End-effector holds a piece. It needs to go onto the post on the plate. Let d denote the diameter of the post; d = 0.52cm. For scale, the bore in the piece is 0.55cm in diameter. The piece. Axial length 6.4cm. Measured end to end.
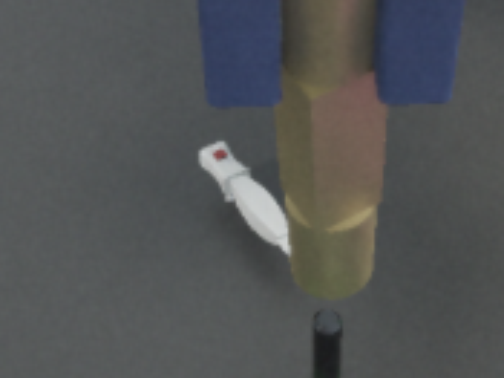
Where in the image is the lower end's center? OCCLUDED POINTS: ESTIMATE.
(331, 265)
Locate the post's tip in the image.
(327, 318)
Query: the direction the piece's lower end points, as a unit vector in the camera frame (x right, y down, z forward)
[0.03, 0.46, 0.89]
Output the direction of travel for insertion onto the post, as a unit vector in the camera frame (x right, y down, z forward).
[0.01, 0.58, 0.82]
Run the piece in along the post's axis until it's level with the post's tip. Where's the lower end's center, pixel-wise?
(330, 322)
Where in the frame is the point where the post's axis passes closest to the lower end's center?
(328, 260)
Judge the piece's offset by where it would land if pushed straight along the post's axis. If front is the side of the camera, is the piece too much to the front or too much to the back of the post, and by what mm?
Too much to the front, 1.0 mm.
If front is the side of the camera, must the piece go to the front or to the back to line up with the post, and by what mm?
To the back, 1.0 mm.
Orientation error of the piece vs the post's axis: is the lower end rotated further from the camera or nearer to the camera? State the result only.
further
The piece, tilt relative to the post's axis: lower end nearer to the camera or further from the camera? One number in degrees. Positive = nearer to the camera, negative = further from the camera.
-8
